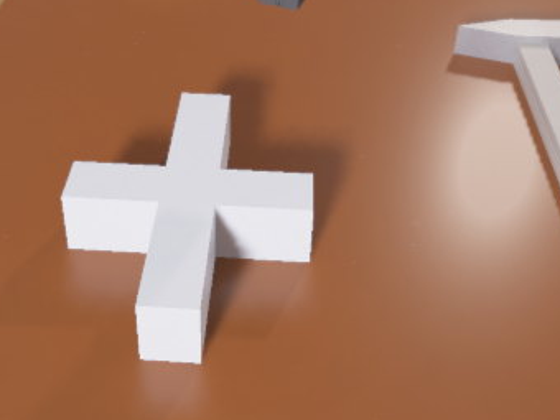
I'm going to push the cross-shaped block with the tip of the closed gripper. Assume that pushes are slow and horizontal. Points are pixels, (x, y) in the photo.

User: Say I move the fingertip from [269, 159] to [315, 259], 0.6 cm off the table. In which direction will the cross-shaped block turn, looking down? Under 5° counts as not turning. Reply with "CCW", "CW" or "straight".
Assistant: CW
